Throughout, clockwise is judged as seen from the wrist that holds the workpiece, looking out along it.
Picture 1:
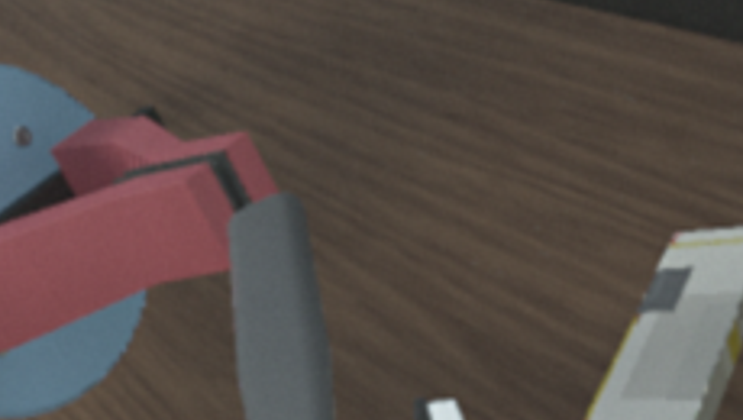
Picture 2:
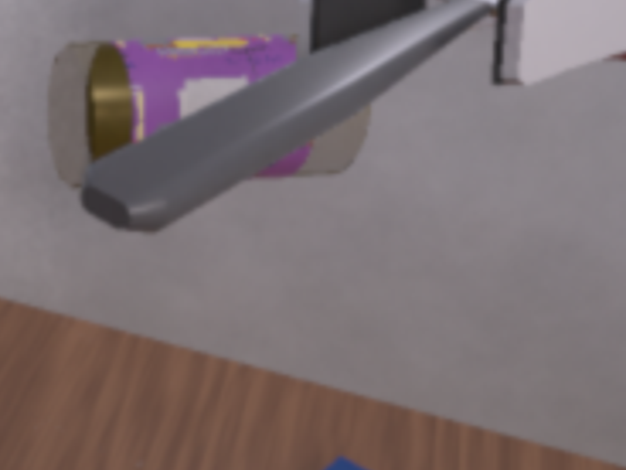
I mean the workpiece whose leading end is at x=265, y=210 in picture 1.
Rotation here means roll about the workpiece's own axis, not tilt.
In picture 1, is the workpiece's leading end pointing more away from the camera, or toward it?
Away
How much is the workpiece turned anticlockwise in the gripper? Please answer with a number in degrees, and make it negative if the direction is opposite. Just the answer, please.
19
